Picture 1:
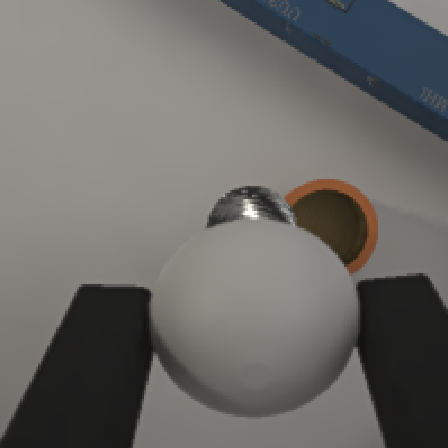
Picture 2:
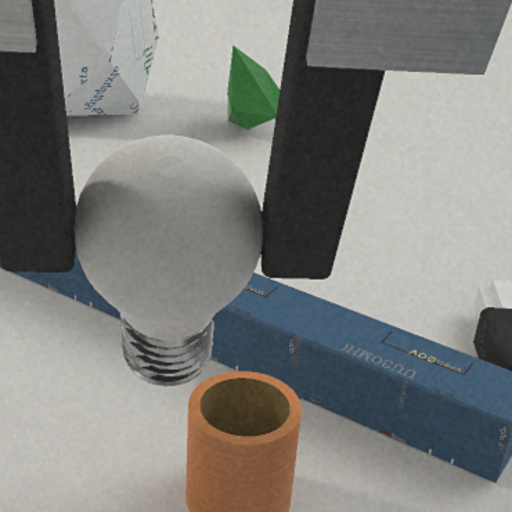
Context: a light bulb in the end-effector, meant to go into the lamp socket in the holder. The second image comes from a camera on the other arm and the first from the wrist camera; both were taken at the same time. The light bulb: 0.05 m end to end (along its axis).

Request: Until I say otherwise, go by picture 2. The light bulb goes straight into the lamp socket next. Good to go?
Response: No. Swing the light bulb's tail end 22° away from the camera, pivoting on its leading end. Move the light bulb 0.015 m right and 0.002 m toward the camera. Then guide it straight in.
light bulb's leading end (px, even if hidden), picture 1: (251,224)
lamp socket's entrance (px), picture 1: (326,230)
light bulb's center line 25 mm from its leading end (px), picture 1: (253,284)
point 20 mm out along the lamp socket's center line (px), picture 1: (337,234)
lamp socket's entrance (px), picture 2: (245,406)
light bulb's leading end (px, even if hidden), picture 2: (167,350)
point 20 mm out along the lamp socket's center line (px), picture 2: (251,322)
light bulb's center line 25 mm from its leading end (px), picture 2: (168,271)
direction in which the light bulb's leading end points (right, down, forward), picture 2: [-0.10, 0.54, 0.84]
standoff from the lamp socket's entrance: 0.012 m
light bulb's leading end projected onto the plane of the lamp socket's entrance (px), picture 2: (166,397)
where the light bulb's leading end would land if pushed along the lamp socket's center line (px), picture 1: (252,222)
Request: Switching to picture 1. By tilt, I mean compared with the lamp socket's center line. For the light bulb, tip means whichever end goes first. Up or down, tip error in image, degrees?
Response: Up 22°
